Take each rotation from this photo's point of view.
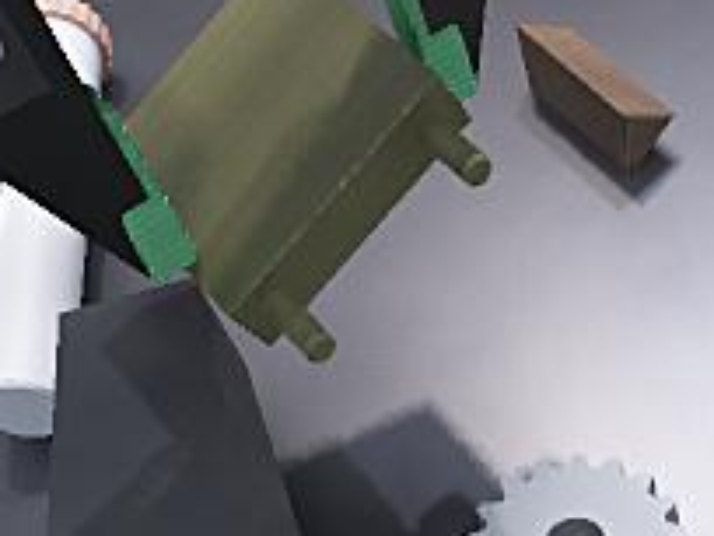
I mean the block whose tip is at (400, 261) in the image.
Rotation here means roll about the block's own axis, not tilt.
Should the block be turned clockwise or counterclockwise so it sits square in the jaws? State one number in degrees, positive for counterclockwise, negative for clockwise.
-19.8
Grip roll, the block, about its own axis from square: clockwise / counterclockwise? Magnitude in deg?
counterclockwise, 19.8°
